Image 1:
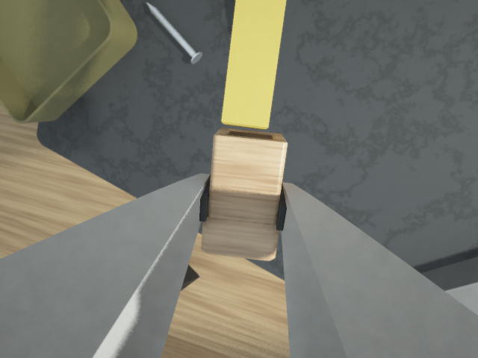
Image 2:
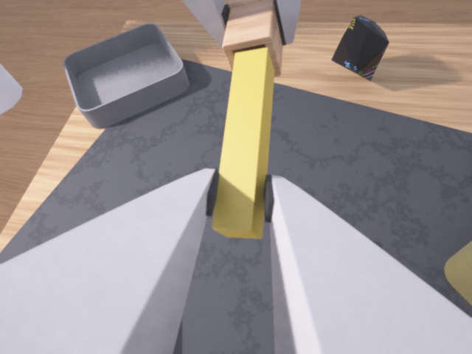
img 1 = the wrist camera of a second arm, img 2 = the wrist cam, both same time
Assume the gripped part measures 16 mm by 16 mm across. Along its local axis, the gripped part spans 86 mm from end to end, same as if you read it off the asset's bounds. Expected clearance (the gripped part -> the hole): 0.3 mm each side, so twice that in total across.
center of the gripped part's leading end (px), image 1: (244, 127)
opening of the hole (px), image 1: (251, 134)
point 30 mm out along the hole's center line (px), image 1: (260, 47)
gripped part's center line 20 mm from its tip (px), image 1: (252, 70)
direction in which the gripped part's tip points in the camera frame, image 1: [-0.13, 0.98, 0.14]
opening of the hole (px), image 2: (252, 61)
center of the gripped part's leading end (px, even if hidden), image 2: (255, 61)
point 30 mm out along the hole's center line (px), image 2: (246, 106)
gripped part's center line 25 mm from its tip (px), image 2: (251, 103)
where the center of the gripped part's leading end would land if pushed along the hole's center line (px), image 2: (256, 57)
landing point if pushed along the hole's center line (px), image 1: (244, 134)

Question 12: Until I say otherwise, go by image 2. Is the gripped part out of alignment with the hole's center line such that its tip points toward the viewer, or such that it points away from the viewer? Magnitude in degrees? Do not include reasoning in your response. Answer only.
7° toward

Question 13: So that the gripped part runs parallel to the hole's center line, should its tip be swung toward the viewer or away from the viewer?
away

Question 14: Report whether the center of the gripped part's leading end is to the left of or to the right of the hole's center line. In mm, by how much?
2 mm right

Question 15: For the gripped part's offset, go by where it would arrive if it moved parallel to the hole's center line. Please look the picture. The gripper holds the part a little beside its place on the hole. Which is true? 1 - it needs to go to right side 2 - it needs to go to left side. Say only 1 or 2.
2

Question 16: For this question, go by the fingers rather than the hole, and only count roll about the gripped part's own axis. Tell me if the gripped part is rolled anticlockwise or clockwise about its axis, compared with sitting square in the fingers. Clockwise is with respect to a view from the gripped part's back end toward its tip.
anticlockwise

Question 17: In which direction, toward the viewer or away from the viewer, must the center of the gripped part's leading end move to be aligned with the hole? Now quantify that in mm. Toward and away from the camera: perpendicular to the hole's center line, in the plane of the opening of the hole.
3 mm away

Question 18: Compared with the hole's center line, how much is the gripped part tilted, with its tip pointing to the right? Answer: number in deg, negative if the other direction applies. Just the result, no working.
-1

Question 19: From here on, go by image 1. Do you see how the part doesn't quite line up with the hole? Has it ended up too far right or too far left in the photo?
It's ended up too far left.

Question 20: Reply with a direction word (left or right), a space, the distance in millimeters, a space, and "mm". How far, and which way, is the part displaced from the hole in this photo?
left 3 mm

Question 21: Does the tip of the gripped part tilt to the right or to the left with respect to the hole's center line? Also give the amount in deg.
1° left
